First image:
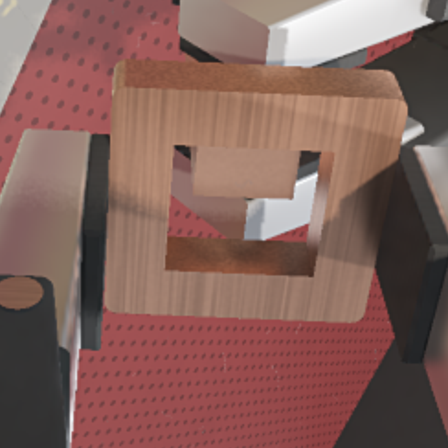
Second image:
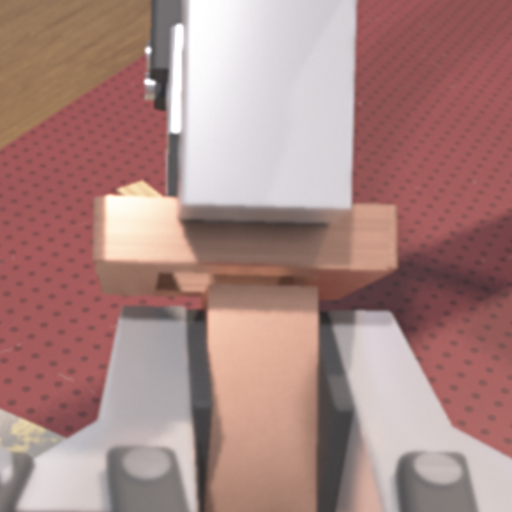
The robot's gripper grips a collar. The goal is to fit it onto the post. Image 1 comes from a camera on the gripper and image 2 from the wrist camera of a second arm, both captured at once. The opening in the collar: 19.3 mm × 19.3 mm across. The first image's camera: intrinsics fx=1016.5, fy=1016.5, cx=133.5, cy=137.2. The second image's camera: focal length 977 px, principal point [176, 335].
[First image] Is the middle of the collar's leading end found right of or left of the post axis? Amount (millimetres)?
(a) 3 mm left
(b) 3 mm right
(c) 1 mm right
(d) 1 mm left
d
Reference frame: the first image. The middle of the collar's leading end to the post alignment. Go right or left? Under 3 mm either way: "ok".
ok
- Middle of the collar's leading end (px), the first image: [242, 180]
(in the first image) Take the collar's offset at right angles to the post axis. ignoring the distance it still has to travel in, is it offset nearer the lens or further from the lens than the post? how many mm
further from the lens, 3 mm
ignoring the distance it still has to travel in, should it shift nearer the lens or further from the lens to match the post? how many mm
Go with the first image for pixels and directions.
nearer the lens, 3 mm
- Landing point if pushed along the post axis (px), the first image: [241, 176]
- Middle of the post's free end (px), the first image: [248, 155]
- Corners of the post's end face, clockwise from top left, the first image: [200, 109], [306, 113], [293, 199], [193, 195]
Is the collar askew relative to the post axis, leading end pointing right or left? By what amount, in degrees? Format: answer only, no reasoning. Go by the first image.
0.0°
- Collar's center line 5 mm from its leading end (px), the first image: [245, 202]
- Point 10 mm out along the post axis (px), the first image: [254, 201]
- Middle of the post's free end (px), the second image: [256, 291]
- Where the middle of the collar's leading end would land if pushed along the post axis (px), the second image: [231, 291]
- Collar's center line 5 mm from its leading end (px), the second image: [232, 245]
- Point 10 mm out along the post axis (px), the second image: [257, 214]
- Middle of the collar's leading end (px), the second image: [231, 284]
